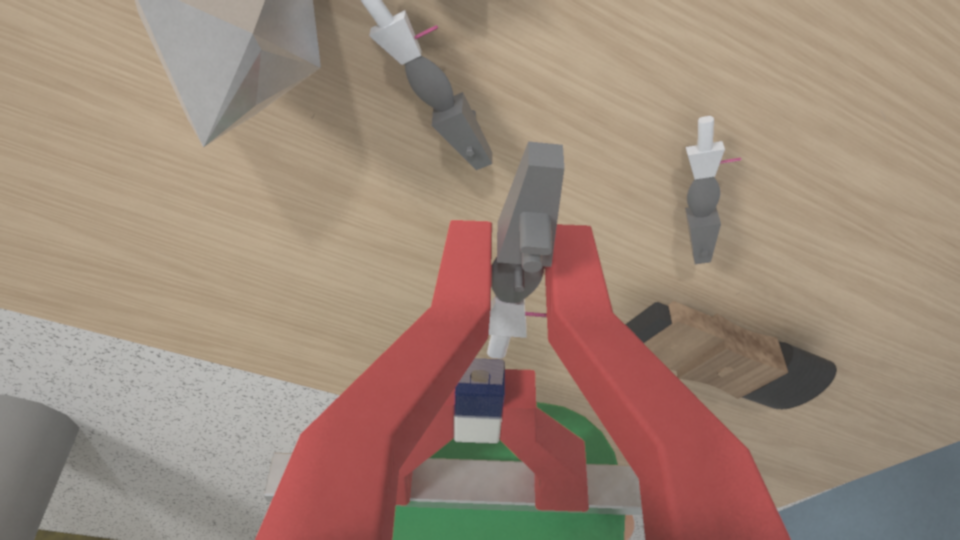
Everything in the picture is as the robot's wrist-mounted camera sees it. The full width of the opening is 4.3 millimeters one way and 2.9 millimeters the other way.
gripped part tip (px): (496, 353)
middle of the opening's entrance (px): (480, 376)
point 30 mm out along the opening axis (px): (485, 292)
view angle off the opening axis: 29 deg
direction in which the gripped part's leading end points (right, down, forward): [-0.10, 0.59, 0.80]
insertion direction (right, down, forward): [-0.03, 0.62, 0.79]
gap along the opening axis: 6.8 mm
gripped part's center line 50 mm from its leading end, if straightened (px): (514, 176)
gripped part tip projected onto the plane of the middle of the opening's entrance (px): (494, 369)
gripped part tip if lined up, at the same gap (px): (481, 359)
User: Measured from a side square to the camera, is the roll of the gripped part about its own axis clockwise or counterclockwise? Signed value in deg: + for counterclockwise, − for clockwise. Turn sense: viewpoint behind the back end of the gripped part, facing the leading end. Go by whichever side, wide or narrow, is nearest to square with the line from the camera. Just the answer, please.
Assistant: 12
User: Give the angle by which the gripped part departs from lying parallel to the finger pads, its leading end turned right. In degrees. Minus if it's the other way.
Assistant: -4
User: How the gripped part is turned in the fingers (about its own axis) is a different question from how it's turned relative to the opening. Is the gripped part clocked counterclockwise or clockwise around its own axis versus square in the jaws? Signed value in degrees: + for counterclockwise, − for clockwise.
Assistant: 0
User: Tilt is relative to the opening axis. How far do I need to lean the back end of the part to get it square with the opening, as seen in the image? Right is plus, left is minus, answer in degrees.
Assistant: -4°
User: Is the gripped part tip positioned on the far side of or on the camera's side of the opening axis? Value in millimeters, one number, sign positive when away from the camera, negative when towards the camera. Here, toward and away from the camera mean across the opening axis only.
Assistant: 1.9
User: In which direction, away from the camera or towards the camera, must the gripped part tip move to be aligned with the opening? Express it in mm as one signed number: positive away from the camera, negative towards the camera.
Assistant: -1.9
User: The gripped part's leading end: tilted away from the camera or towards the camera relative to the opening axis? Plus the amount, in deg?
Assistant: away, 2 deg
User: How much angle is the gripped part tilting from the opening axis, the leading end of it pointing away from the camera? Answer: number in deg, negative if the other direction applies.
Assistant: 2
